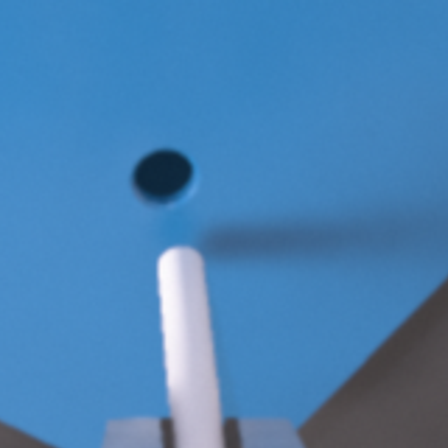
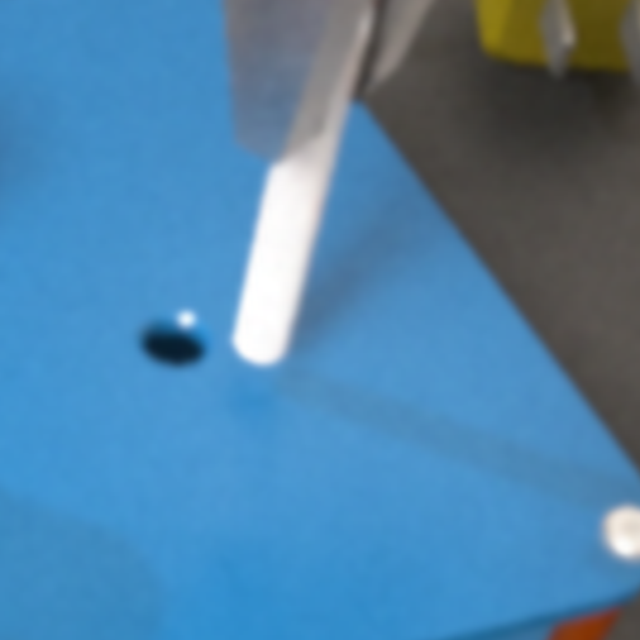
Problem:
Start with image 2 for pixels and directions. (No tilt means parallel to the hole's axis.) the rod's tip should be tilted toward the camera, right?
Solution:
yes
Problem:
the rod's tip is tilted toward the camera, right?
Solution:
no
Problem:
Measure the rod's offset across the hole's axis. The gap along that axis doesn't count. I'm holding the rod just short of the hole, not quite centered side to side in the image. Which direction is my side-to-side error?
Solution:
Rightward.
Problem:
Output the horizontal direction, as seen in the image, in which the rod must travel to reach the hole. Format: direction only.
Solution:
left
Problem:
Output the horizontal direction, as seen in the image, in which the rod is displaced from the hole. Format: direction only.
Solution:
right
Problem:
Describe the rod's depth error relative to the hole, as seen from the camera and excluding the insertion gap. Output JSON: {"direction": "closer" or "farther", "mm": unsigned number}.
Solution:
{"direction": "closer", "mm": 3}
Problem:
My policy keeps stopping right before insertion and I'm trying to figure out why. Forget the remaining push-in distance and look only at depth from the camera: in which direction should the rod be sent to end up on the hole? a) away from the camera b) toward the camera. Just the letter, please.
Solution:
a
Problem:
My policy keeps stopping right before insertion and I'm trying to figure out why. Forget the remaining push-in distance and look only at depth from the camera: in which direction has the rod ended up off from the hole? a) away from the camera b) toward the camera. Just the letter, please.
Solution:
b
